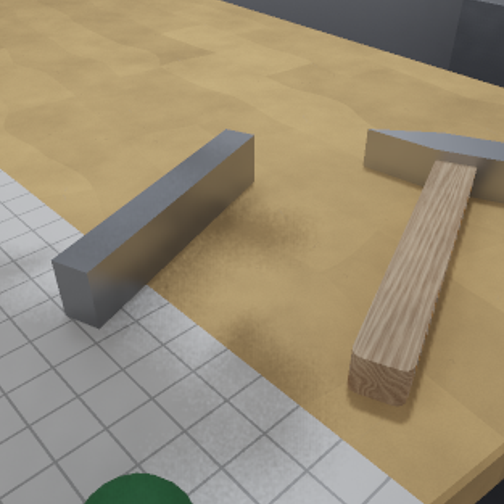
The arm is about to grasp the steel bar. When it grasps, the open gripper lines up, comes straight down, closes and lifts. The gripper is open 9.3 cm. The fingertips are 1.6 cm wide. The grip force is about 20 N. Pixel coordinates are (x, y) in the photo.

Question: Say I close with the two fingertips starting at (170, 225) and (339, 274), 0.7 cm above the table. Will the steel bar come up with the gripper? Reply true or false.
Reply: false
